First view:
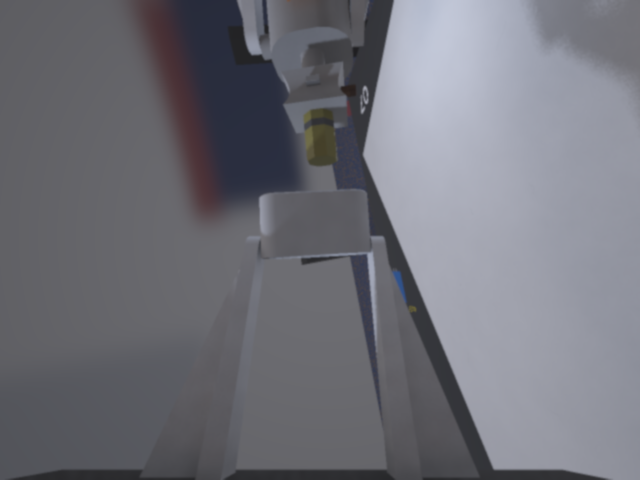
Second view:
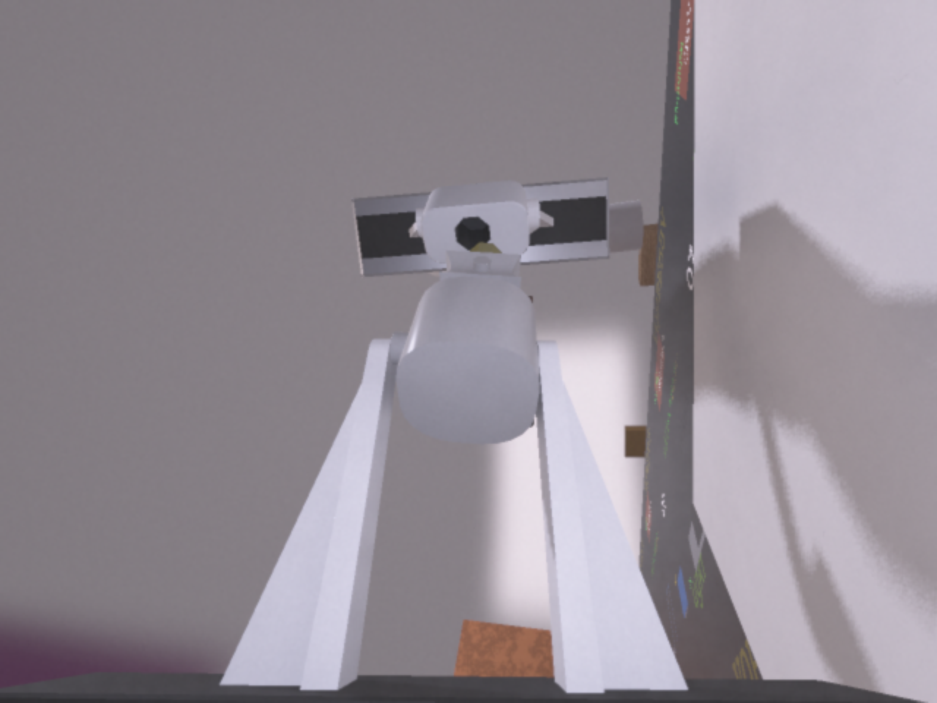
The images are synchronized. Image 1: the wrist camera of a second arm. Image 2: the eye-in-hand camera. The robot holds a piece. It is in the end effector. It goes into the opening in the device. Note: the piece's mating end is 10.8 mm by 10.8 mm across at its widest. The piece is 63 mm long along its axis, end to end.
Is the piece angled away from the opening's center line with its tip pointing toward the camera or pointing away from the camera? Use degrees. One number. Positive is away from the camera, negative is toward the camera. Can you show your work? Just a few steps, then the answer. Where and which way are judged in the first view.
Tip at (322, 161)
50 mm back along its center line: (311, 36)
If it were straight, that would be at (315, 36)
The difference has a component of 0.1 px toward the camera
At about 2.1 px/mm, that's 0.1 / 2.1 = 0.0 mm
Its rear end leans asin(0.0 / 50) = 0° that way
=> 0
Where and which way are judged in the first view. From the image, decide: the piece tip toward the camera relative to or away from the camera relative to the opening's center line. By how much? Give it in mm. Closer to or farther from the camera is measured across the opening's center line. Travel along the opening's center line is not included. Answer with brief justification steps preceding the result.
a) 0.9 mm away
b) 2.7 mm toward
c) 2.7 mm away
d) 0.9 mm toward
The first view: tip at (322, 161), opening at (311, 198)
The second view: tip at (485, 257), opening at (472, 233)
Let g be the gap along the axis, d the offset away from the first view's camera, and s the offset to the right in the first view
s ≈ 4.8 mm
In the first view it looks 13.3 mm out along the axis: 0.97 g - 0.24 d + 0.01 s = 13.3
In the second view it looks 6.9 mm out along the axis: 0.42 g - 0.88 d - 0.2 s = 6.9
Solving: g = 13.0 mm, d = -2.7 mm
=> b
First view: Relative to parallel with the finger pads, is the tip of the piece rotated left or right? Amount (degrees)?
4° right
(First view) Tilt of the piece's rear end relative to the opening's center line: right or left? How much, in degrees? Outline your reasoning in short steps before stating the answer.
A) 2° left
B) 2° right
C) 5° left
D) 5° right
Tip at (322, 161)
50 mm back along its center line: (311, 36)
If it were straight, that would be at (315, 36)
The difference has a component of 4.6 px left
At about 2.59 px/mm, that's 4.6 / 2.59 = 1.8 mm
Its rear end leans asin(1.8 / 50) = 2° that way, so its tip points right
=> A
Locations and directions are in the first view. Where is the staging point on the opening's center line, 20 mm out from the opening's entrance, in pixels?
(308, 146)
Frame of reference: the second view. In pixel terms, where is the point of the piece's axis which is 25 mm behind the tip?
(480, 299)
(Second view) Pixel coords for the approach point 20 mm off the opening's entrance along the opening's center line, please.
(469, 261)
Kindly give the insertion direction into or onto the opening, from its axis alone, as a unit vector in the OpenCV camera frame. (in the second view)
[0.04, -0.64, 0.76]
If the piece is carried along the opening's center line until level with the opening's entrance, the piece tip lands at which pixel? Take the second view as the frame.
(486, 239)
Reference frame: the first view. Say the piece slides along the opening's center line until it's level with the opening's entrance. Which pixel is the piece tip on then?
(324, 196)
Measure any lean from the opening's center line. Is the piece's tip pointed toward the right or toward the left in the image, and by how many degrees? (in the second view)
Toward the right, 2°
